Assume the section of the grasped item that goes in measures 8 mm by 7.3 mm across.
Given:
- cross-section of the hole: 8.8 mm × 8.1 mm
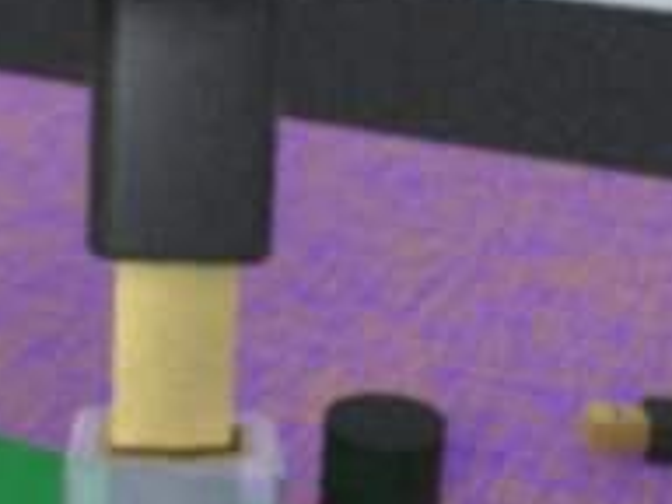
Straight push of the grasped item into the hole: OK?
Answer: Yes. It's lined up and straight, so guide it straight in.

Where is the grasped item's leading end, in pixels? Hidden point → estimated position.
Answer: [172, 433]

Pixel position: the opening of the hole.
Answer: [175, 437]

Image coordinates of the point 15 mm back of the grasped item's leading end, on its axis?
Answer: [180, 198]

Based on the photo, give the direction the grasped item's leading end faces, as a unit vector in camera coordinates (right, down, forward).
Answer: [-0.03, 0.99, 0.17]

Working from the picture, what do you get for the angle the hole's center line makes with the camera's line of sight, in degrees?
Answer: 74

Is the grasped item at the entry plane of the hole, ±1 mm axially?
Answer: Yes

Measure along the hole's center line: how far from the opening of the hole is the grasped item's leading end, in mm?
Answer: 0.2 mm

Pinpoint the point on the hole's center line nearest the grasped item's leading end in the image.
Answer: [175, 434]

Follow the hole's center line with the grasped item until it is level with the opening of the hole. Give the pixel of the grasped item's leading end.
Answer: [172, 435]
